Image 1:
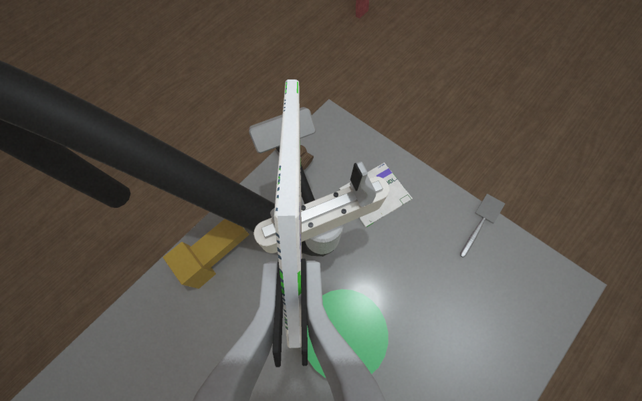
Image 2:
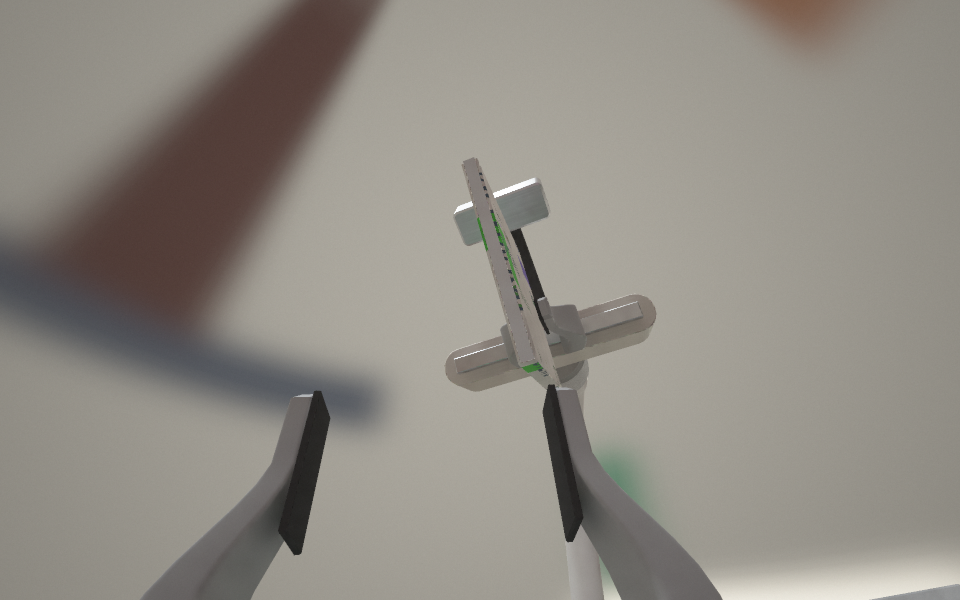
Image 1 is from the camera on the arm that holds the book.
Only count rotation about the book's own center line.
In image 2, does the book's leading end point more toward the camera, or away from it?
Toward
